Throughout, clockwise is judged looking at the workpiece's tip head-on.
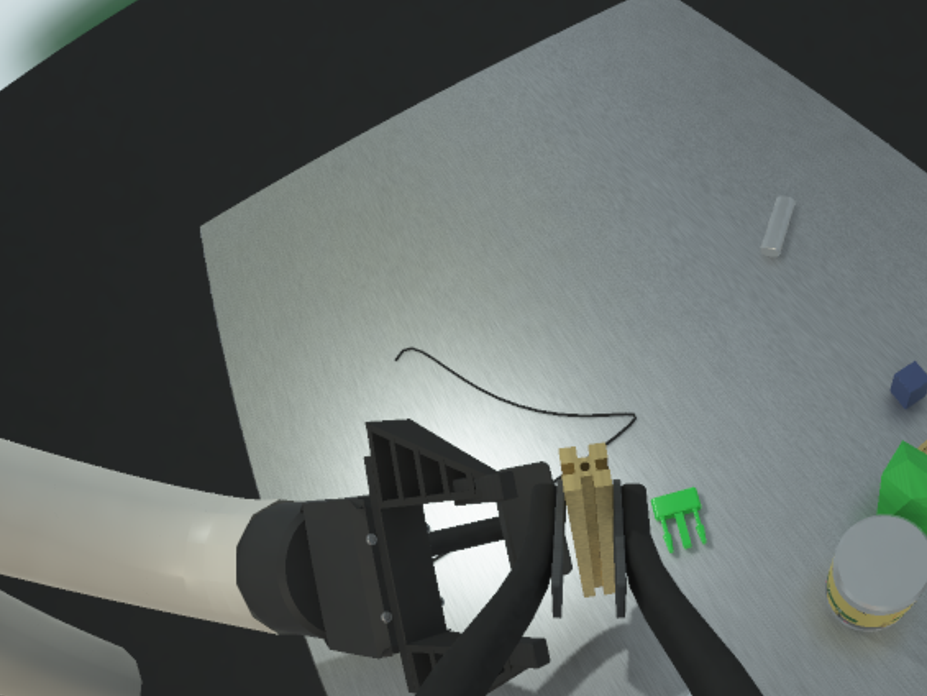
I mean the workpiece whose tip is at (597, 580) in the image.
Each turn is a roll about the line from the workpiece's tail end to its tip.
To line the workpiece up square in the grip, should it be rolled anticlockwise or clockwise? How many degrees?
8 deg anticlockwise

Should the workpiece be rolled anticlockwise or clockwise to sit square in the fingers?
Anticlockwise
